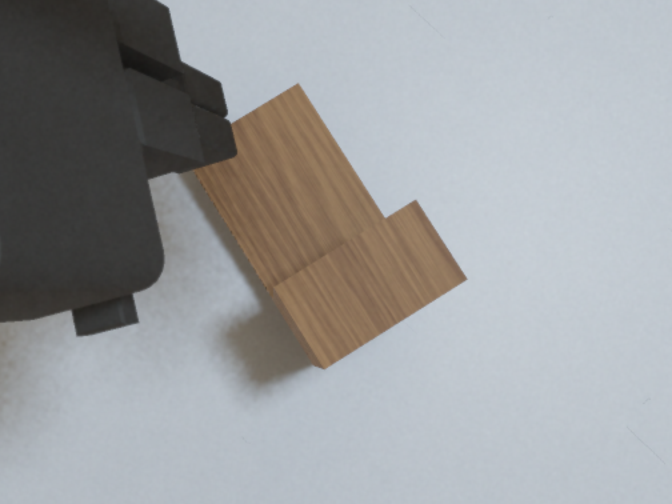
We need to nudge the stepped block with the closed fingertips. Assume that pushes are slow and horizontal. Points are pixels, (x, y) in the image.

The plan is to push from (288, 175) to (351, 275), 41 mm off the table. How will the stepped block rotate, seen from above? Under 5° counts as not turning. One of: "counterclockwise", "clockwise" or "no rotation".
no rotation
